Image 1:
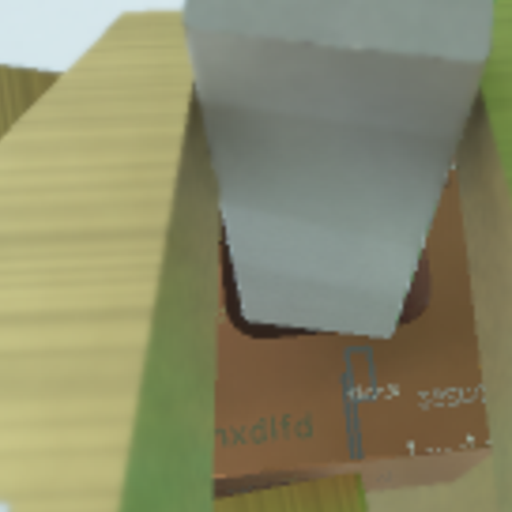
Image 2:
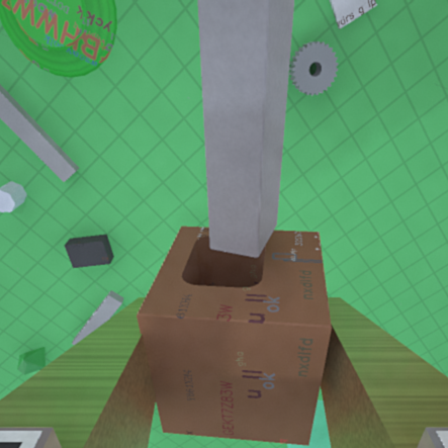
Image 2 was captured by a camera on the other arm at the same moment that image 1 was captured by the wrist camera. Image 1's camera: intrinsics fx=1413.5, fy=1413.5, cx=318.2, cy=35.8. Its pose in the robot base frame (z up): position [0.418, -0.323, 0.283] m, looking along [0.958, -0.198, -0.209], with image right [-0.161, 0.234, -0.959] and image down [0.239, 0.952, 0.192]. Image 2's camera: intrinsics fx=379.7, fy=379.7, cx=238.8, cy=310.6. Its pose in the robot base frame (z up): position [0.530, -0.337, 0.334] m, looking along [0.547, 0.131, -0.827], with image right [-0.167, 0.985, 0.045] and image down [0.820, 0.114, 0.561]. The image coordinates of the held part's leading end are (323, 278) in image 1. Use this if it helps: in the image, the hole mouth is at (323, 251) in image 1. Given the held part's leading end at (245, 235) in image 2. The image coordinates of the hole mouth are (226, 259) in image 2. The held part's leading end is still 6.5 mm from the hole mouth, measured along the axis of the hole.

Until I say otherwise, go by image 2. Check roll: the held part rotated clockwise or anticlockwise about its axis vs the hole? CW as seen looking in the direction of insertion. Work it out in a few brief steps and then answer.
Across its tip, its midline runs from (222, 231) to (268, 239)
Matched to the hole, that would run from (221, 234) to (269, 236)
So it's rolled about 13° clockwise
=> clockwise
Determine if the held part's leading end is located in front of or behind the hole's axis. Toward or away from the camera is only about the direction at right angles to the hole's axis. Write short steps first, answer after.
Image 2: tip at (245, 235), hole at (226, 259)
Image 1: tip at (323, 278), hole at (323, 251)
Let g be the gap along the axis, d the offset away from image 2's camera, and s the offset to the right in image 2
s ≈ 4.2 mm
In image 2 it looks 4.9 mm out along the axis: 0.86 g + 0.51 d - 0.01 s = 4.9
In image 1 it looks 0.5 mm across the axis (right is positive): 0.91 d + 0.41 s = 0.5
Solving: g = 6.5 mm, d = -1.3 mm
=> in front
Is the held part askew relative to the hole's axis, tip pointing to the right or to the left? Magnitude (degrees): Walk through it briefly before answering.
Tip at (245, 235)
30 mm back along its center line: (248, 70)
If it were straight, that would be at (245, 69)
The difference has a component of 2.3 px to the right
At about 6.15 px/mm, that's 2.3 / 6.15 = 0.4 mm
Its rear end leans asin(0.4 / 30) = 1° that way, so its tip points to the left
=> 1 degree left
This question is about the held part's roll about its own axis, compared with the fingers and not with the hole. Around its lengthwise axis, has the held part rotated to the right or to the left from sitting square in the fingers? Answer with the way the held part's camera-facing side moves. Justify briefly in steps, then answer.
Across its tip, its midline runs from (222, 231) to (268, 239)
Square in the fingers, that would run from (221, 233) to (269, 237)
So it's rolled about 9° to the left
=> left
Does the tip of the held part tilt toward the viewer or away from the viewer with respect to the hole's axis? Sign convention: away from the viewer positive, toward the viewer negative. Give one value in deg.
2
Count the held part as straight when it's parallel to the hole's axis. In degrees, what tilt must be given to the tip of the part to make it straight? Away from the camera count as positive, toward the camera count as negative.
-2°
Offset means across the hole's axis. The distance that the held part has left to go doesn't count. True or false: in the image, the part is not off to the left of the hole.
True
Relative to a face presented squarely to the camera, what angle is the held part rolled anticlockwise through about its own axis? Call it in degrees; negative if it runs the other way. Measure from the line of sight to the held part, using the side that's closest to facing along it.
-18
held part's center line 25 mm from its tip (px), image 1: (327, 216)
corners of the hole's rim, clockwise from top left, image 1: (214, 184), (414, 165), (437, 321), (227, 343)
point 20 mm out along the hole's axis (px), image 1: (334, 198)
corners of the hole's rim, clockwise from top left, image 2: (198, 234), (266, 237), (261, 288), (177, 284)
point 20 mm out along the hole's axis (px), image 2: (223, 169)
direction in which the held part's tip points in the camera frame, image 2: [-0.01, 0.76, 0.65]
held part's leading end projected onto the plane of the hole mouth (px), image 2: (245, 261)
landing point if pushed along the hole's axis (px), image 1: (320, 292)
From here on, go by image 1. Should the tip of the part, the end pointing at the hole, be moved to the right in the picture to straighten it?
No
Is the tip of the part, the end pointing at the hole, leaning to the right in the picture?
Yes
